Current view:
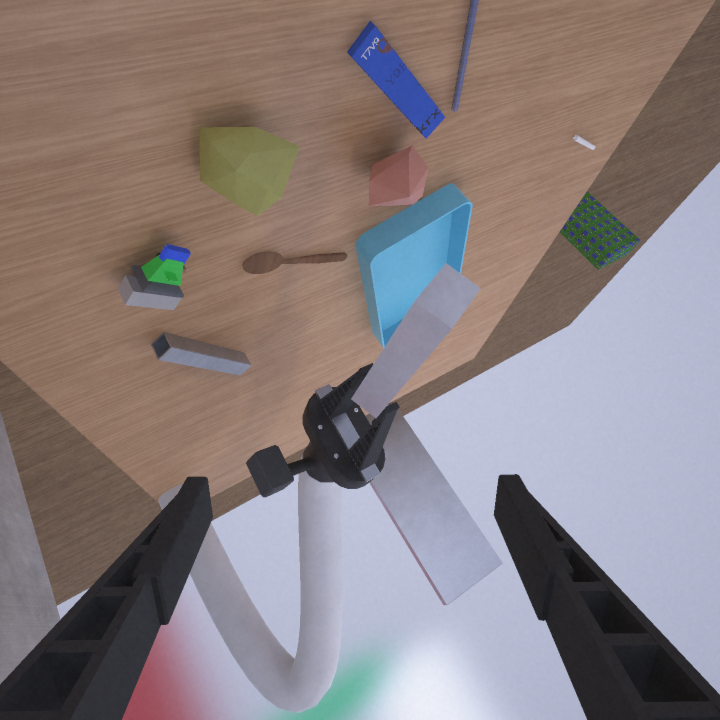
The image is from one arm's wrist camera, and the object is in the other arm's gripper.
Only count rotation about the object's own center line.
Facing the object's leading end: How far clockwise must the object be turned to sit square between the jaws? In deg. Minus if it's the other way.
+24
